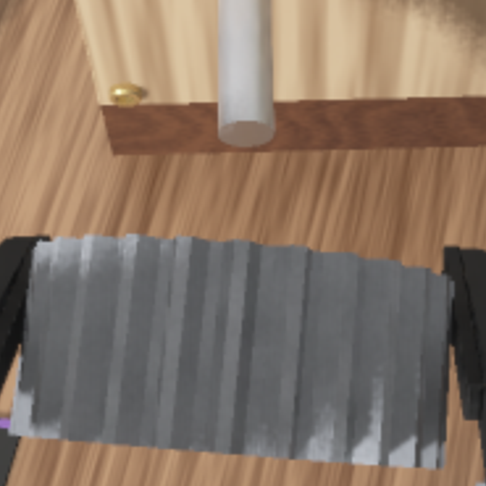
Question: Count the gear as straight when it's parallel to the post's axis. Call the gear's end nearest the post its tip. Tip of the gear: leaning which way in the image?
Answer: Right

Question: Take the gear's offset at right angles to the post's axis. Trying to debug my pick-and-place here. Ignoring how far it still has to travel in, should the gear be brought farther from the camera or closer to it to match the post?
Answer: Farther

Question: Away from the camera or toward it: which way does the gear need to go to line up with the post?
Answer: away

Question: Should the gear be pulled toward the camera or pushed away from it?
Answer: pushed

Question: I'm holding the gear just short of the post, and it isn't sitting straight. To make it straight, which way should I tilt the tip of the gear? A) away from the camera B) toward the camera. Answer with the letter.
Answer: A

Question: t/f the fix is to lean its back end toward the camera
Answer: true
